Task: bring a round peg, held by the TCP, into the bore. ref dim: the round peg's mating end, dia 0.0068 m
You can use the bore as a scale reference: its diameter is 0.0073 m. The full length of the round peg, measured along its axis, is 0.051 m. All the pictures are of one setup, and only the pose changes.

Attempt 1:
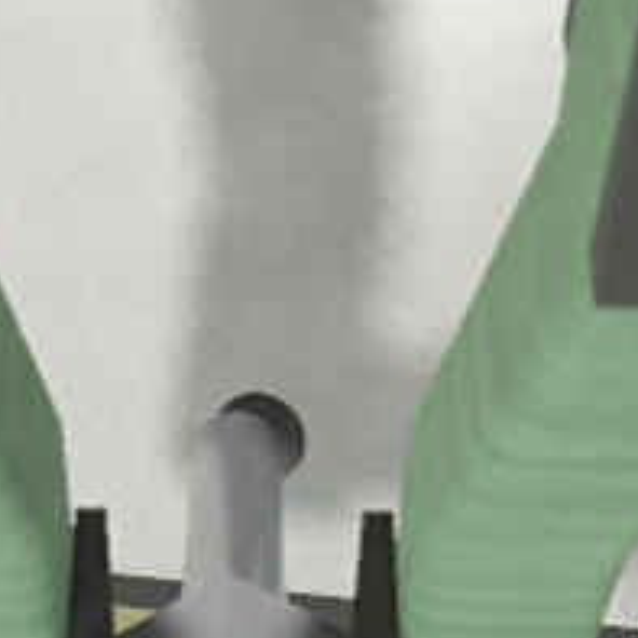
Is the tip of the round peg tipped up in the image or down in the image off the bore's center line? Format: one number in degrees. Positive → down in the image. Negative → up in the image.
-1
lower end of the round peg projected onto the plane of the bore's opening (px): [242, 444]
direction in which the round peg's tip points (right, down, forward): [0.03, -0.53, 0.84]
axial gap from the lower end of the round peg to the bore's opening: 2 mm

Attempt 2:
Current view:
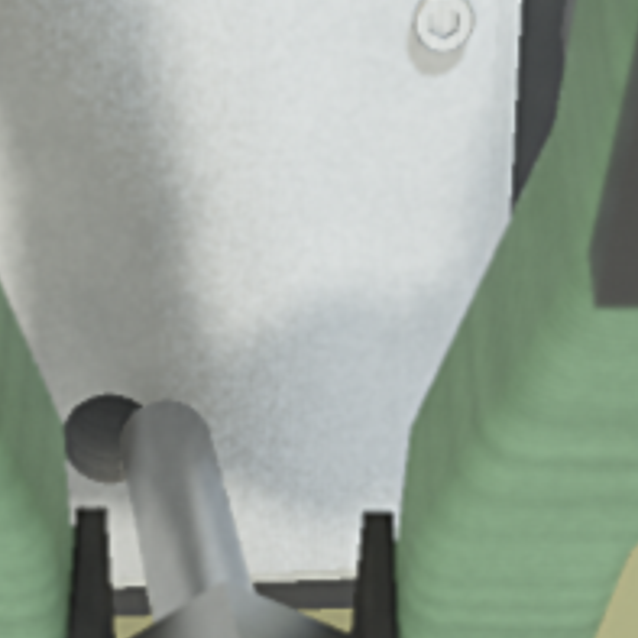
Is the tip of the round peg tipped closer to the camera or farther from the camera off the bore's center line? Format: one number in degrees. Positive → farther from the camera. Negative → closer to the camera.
-1
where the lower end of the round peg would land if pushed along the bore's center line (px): [164, 436]
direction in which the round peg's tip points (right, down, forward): [-0.11, -0.56, 0.82]
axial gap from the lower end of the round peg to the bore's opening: 1 mm

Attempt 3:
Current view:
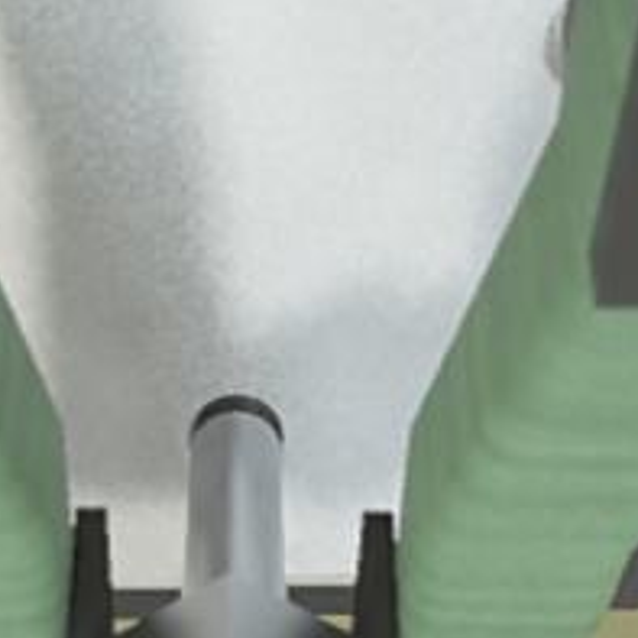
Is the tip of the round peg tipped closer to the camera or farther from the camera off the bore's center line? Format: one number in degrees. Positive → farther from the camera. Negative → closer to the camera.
0
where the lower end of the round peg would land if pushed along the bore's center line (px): [236, 439]
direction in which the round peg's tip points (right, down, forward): [0.03, -0.53, 0.84]
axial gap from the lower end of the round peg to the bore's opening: 3 mm
